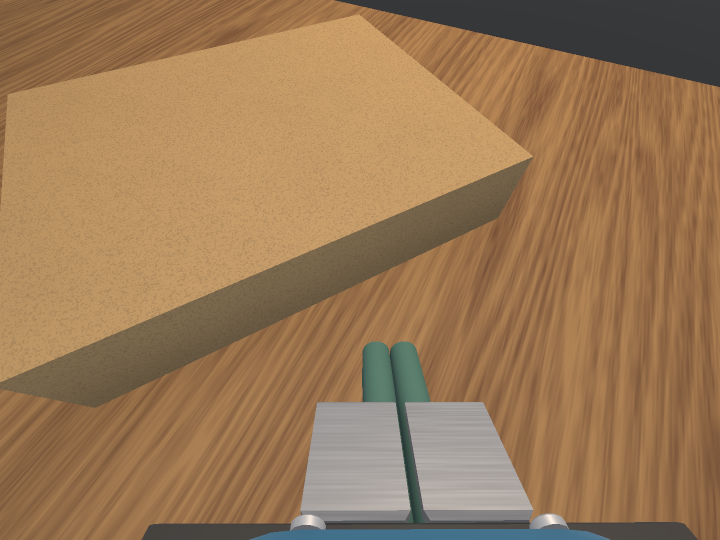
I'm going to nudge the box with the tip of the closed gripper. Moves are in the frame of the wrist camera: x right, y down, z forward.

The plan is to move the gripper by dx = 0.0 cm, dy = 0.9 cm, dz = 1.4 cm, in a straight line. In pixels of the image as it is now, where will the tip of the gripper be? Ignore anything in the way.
(384, 376)

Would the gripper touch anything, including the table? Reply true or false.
false

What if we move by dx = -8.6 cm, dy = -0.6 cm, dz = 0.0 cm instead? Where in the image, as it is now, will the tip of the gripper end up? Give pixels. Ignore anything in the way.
(123, 347)

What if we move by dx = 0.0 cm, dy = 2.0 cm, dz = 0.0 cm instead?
(388, 426)

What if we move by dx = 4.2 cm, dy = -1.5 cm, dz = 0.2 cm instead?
(516, 316)

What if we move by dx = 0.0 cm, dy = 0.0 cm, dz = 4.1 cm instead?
(380, 338)

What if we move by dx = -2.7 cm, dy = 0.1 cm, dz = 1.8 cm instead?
(314, 354)

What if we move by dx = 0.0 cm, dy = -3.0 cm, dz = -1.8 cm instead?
(394, 274)
